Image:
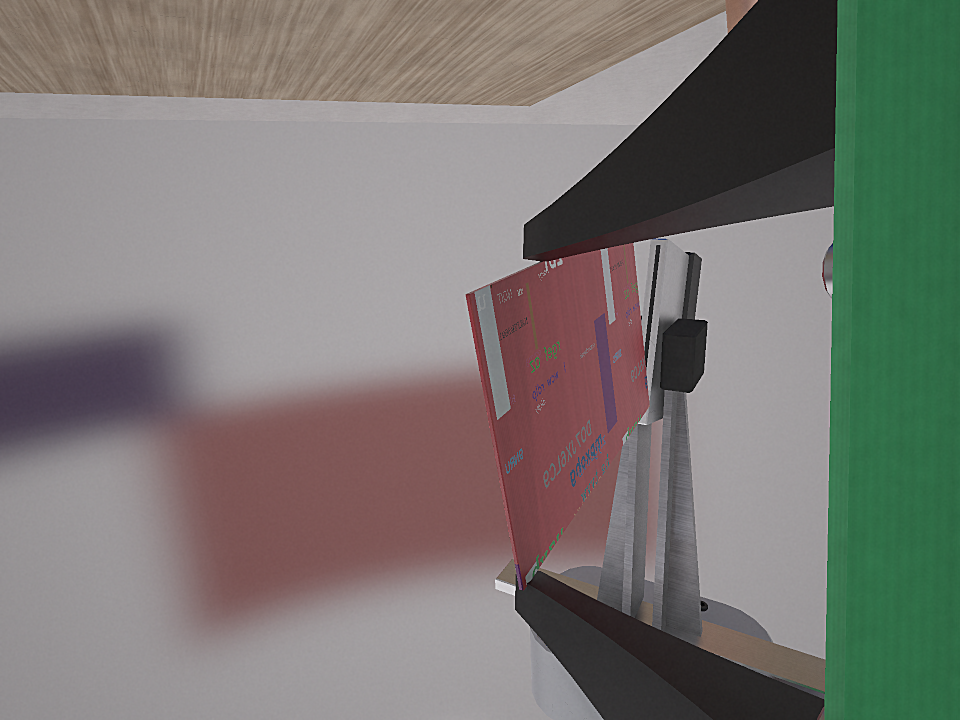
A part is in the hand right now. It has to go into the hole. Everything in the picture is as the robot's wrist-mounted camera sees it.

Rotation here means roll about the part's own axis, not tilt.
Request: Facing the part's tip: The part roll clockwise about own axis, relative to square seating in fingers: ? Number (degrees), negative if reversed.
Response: 1
